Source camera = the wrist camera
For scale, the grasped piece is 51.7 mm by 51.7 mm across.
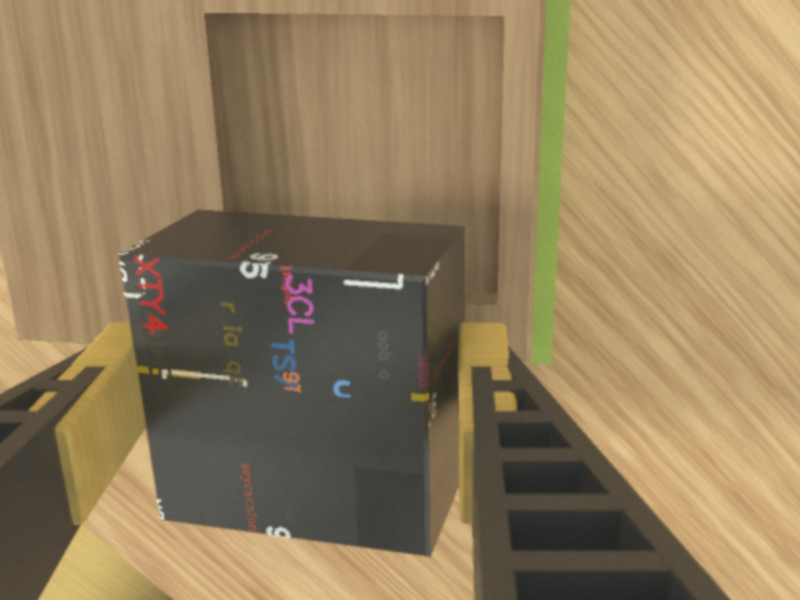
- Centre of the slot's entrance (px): [357, 166]
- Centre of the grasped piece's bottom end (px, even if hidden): [335, 344]
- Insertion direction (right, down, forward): [0.10, -0.40, 0.91]
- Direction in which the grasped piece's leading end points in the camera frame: [0.22, -0.39, 0.89]
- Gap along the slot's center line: 14 mm
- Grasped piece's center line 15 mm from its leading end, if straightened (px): [318, 377]
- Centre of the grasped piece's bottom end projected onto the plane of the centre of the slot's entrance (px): [349, 318]
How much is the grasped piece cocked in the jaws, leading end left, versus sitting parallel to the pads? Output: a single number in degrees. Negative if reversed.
-13
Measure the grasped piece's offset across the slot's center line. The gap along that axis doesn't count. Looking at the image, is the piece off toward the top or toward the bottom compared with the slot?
It's off toward the bottom of the image.
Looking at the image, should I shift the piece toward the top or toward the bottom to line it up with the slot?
Shift it toward the top of the image.
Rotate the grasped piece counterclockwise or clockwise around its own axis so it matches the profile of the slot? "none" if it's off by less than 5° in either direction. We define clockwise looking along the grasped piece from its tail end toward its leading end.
none
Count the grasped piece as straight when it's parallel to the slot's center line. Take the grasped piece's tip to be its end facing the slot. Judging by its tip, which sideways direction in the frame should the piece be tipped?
Left
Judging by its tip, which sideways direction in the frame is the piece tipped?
Right
